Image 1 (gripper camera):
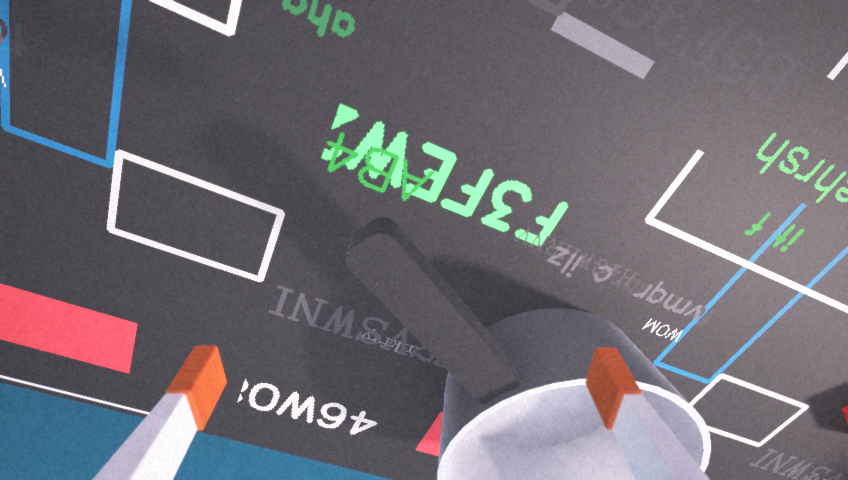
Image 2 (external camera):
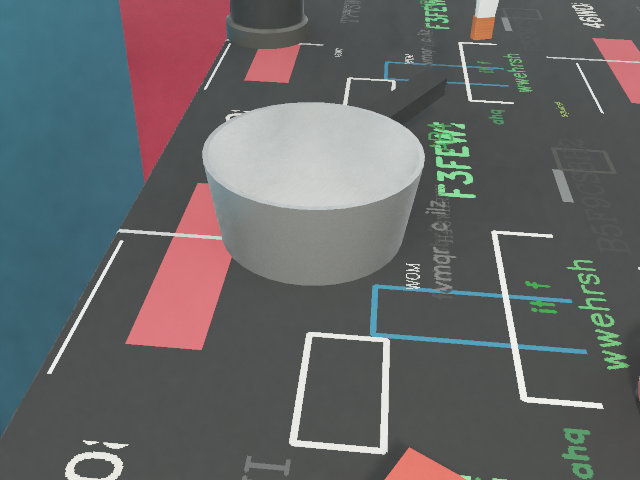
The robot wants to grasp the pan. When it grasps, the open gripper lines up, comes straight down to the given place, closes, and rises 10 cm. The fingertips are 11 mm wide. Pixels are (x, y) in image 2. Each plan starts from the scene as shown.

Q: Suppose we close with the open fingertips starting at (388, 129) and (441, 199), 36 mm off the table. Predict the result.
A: A finger hits the pan on the way in.

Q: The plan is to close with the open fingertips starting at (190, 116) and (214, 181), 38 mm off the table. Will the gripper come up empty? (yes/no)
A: yes
